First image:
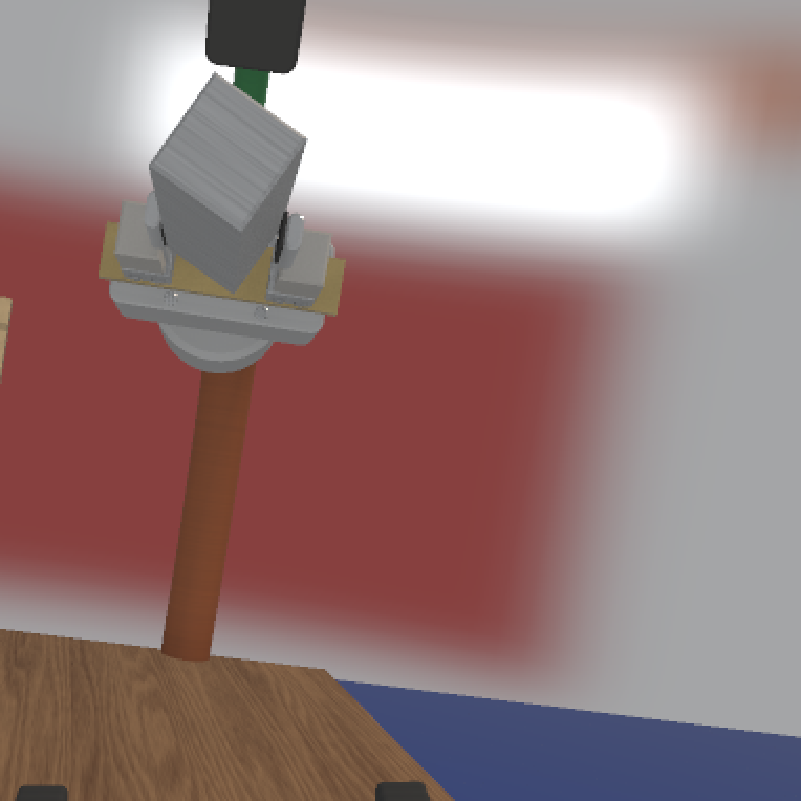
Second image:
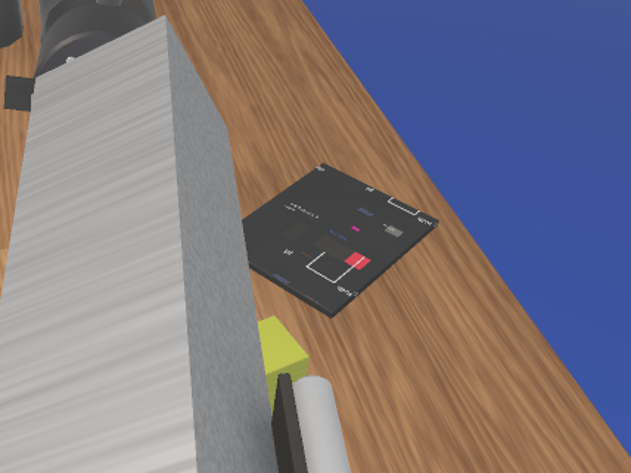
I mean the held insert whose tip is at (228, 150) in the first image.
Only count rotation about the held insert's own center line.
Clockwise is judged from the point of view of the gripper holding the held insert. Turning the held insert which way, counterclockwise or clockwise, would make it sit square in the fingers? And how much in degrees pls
clockwise, 26°

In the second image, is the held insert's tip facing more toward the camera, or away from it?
away

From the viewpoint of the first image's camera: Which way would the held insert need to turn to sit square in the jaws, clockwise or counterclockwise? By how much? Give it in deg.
counterclockwise, 26°

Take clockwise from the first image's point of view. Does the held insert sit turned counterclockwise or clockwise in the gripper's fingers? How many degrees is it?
clockwise, 26°
